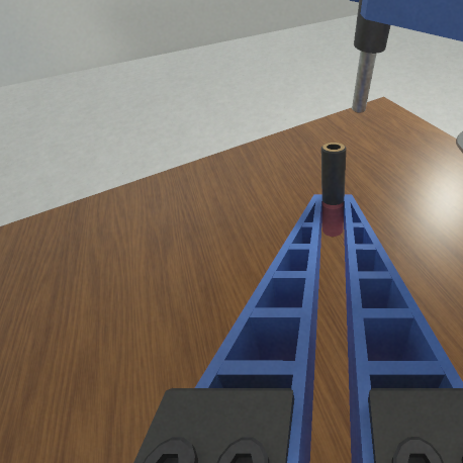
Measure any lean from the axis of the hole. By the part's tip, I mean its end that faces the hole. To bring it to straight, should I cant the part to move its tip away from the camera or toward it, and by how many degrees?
Tip toward the camera, 18°
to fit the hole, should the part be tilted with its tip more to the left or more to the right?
right
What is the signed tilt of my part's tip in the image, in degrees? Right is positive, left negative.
-5°
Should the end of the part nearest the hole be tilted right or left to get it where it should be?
right
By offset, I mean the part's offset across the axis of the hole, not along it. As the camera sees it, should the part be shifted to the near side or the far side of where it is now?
the near side
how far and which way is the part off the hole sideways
6.9 mm right
